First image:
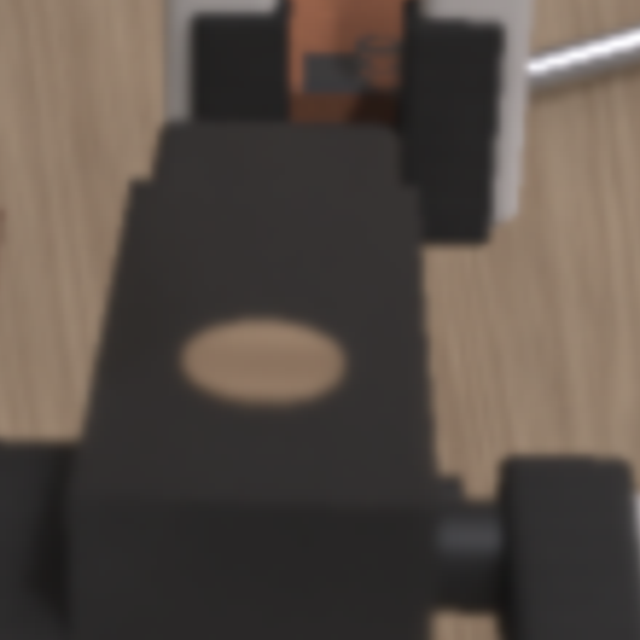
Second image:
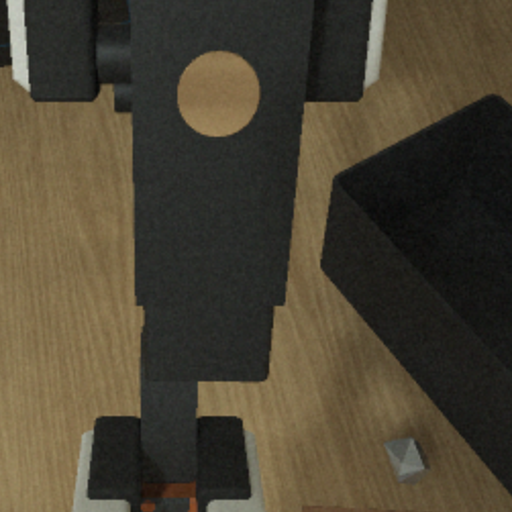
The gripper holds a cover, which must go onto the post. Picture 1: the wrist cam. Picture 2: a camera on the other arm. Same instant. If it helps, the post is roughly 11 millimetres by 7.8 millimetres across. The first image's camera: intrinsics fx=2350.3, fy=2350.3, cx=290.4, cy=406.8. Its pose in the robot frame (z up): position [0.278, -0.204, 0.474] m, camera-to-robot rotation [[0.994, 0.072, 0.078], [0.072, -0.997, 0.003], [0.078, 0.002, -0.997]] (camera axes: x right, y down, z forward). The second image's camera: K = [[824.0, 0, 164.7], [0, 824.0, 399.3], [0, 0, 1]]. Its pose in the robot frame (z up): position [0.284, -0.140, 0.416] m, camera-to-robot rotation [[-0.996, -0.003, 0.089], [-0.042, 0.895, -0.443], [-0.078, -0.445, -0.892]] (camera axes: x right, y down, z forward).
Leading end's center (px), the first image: [274, 254]
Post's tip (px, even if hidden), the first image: [341, 308]
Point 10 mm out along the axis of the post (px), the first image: [342, 373]
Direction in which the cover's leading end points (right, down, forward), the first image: [0.02, -0.48, 0.87]
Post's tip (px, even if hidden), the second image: [168, 340]
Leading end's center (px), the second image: [203, 344]
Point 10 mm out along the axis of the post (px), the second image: [169, 275]
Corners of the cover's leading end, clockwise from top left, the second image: [146, 310], [255, 310], [269, 383], [143, 382]
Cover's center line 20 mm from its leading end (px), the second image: [209, 195]
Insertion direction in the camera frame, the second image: [0.00, 0.80, 0.61]
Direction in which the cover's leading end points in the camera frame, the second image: [0.00, 0.82, 0.57]
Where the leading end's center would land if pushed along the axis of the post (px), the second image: [203, 360]
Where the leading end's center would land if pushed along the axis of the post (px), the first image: [275, 239]
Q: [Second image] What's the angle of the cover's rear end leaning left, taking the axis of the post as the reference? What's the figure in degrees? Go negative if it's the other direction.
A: 0
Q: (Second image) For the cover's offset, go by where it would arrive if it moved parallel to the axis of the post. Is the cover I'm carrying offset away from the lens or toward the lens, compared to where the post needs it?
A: It's offset toward the lens.
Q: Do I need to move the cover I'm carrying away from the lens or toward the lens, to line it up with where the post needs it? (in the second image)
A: I need to move it away from the lens.
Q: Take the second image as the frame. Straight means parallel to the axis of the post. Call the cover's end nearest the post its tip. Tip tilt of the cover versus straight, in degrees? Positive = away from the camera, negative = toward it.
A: -3°
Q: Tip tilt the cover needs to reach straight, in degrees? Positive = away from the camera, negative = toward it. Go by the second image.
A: +3°
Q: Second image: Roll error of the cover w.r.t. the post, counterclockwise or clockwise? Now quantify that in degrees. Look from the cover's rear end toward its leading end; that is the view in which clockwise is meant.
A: 0°
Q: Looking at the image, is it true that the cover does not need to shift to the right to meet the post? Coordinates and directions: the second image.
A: Yes
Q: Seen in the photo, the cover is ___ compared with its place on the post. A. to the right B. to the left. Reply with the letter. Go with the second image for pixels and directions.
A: A
